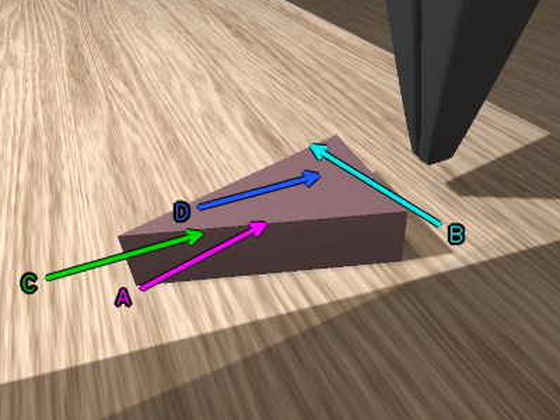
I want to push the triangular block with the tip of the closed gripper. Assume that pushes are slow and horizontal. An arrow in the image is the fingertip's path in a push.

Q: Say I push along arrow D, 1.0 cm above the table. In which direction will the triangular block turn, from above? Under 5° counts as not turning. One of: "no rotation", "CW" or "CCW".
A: CW
